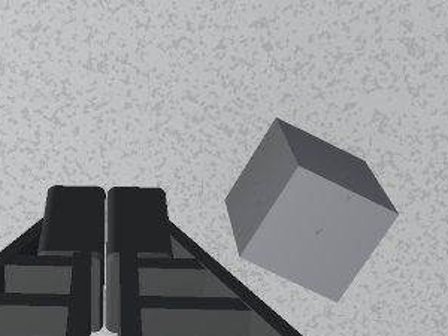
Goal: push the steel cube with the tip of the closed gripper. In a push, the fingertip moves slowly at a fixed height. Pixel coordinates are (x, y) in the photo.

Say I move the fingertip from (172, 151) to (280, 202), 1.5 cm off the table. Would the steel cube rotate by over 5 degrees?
No.
